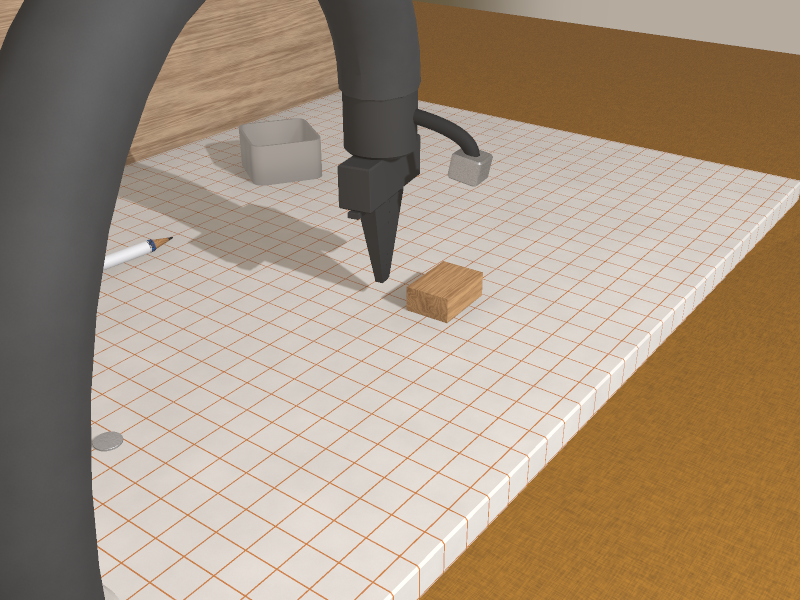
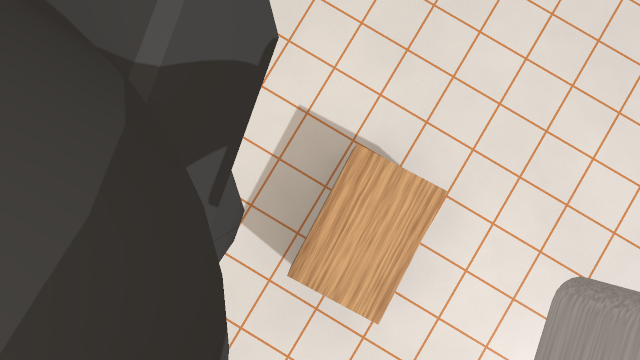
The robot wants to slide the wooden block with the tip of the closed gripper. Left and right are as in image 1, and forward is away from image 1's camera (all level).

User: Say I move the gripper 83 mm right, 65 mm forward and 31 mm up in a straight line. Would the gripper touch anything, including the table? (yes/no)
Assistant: no
